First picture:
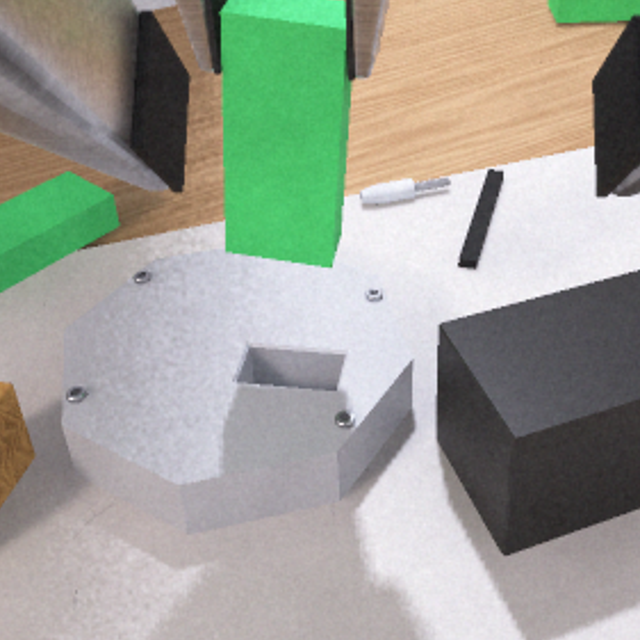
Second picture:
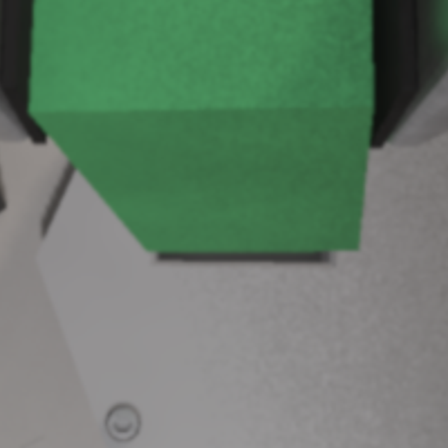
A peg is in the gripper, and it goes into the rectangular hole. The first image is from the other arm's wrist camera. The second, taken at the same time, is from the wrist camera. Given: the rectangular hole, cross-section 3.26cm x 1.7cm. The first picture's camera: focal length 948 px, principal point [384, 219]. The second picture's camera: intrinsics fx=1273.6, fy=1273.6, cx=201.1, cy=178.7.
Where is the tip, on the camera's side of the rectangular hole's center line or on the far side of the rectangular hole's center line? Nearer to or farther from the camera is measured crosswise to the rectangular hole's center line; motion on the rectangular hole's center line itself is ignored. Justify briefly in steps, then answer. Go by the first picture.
Tip at [284, 243], rectangular hole at [291, 366]
Gap along the axis ≈ 45.2 mm
Pushed straight in, it lands at [294, 355]
Its miss has a component of 10.1 px away from the camera
Scale that way ≈ 2.09 px/mm
Offset = 10.1 / 2.09 = 4.8 mm
So: Far side
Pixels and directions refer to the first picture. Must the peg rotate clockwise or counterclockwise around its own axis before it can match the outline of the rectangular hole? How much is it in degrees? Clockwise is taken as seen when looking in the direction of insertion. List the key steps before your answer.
Across its tip, its midline runs from [232, 235] to [336, 251]
Matched to the rectangular hole, that would run from [232, 235] to [336, 251]
So it's rolled about 0°
So: 0 deg
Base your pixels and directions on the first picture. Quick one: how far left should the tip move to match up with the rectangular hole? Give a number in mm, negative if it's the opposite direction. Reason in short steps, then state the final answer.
Tip at [284, 243], rectangular hole at [291, 366]
Gap along the axis ≈ 45.2 mm
Pushed straight in, it lands at [294, 355]
Its miss has a component of 3.9 px right
Scale that way ≈ 3.08 px/mm
Offset = 3.9 / 3.08 = 1.3 mm
So: +1.3
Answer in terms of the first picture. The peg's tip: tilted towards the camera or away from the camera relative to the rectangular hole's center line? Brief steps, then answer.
Tip at [284, 243]
50 mm back along its center line: [288, 98]
If it were straight, that would be at [271, 93]
The difference has a component of 4.7 px towards the camera
At about 1.68 px/mm, that's 4.7 / 1.68 = 2.8 mm
Its back end leans asin(2.8 / 50) = 3° that way, so its tip points away from the camera
So: Away
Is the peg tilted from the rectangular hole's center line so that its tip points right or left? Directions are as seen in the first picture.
Left
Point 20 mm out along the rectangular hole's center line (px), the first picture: [287, 318]
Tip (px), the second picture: [252, 198]
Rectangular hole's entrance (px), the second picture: [243, 216]
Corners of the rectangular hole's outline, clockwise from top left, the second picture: [156, 170], [329, 172], [330, 262], [154, 260]
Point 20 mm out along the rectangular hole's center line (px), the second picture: [246, 196]
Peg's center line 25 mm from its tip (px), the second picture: [240, 158]
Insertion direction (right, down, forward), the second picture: [0.00, 0.20, 0.98]
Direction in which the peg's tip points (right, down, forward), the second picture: [0.10, 0.23, 0.97]
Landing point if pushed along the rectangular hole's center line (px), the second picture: [243, 242]
